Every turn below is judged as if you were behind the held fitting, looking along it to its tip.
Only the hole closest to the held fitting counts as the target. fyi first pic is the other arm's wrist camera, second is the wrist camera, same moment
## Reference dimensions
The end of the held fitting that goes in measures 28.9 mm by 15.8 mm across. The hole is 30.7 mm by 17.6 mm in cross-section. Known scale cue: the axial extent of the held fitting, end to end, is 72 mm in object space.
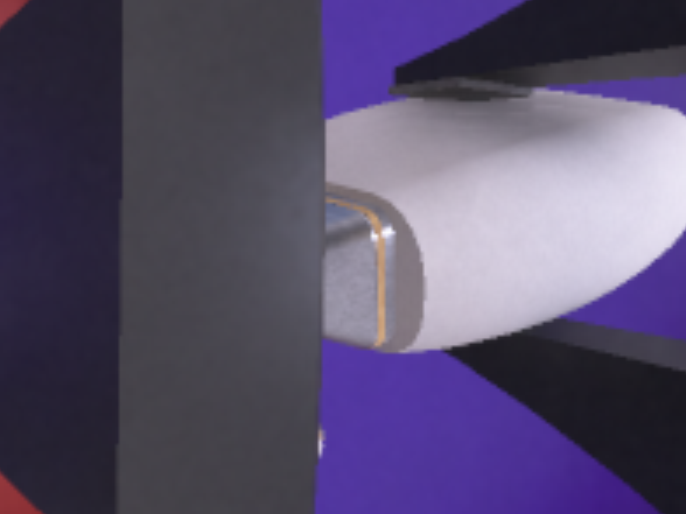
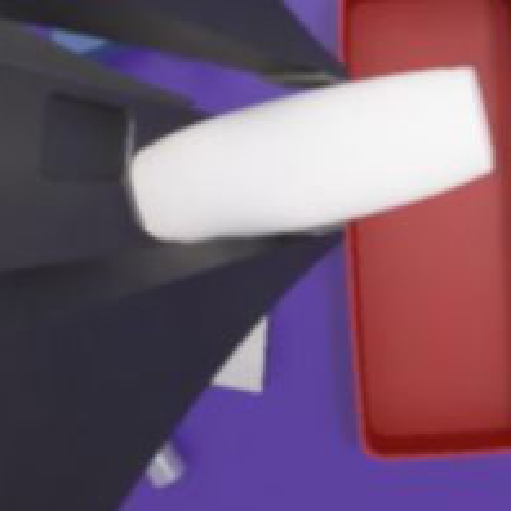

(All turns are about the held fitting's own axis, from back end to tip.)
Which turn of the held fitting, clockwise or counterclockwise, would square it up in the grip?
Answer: clockwise
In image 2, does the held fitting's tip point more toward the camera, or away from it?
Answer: away
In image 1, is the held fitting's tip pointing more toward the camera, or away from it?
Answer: toward
